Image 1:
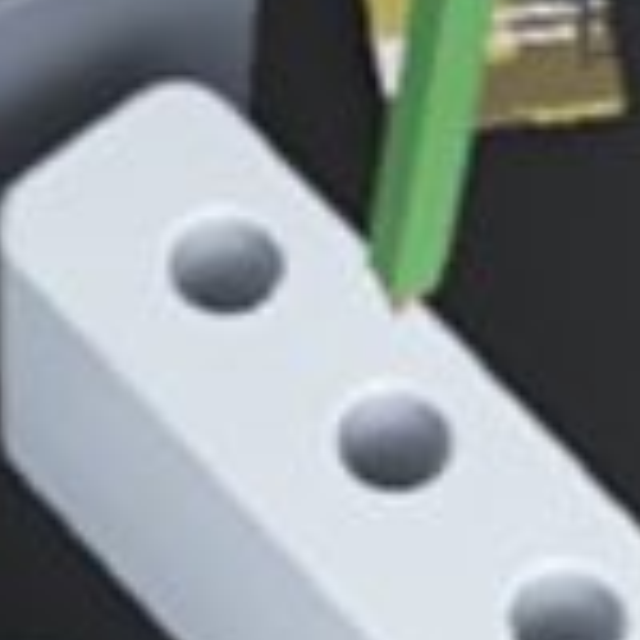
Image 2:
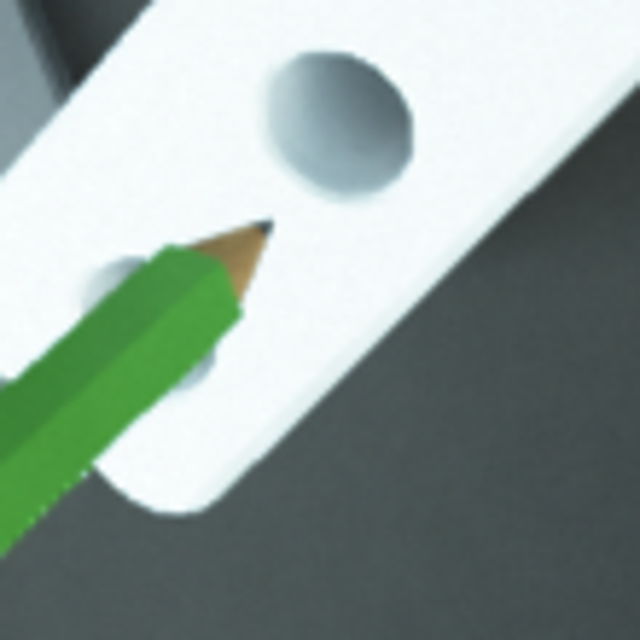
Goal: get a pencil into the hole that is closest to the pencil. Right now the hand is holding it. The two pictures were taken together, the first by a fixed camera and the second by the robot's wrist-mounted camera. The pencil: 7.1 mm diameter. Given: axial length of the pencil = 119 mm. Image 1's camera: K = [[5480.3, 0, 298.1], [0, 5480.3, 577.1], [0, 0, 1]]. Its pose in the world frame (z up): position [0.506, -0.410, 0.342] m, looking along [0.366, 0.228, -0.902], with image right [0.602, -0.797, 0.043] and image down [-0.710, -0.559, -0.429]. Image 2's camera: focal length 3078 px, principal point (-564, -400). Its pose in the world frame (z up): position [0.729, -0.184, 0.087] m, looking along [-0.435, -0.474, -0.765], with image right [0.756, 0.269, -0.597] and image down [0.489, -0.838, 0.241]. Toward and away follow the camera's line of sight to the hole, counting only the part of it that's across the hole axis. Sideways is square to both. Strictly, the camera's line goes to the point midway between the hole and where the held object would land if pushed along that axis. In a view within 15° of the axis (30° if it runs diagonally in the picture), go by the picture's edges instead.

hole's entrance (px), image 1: (393, 437)
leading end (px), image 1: (396, 312)
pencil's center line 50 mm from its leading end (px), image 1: (444, 51)
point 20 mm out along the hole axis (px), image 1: (406, 333)
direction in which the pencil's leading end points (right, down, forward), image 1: [-0.06, 0.37, 0.93]
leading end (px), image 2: (270, 221)
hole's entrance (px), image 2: (336, 125)
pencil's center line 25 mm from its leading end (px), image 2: (73, 403)
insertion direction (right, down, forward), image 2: [0.60, -0.24, 0.77]
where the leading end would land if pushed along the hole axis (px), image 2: (376, 113)
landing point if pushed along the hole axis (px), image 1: (384, 407)

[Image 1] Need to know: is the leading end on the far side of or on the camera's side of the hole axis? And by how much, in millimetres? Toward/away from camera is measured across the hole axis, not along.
far side, 2.9 mm

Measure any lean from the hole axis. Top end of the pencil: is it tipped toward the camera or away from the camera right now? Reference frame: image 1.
toward

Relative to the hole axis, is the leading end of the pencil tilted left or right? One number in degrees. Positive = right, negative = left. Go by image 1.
-1

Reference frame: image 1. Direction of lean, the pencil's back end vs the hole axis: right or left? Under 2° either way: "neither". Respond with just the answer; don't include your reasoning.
neither

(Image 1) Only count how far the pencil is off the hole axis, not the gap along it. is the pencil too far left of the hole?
yes

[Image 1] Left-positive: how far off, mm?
1.2 mm

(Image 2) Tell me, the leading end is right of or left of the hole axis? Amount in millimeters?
right, 1.3 mm
